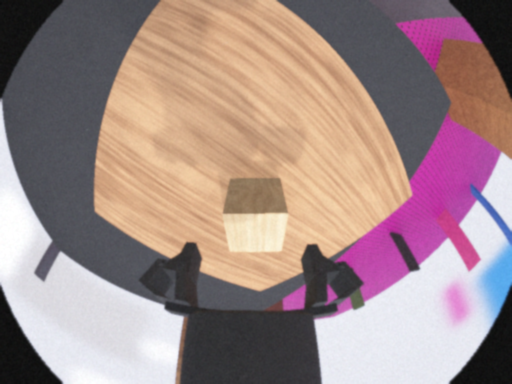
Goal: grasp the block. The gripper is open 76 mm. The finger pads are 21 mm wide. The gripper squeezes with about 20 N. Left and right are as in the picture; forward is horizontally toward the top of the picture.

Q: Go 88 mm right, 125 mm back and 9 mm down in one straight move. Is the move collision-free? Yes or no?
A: Yes
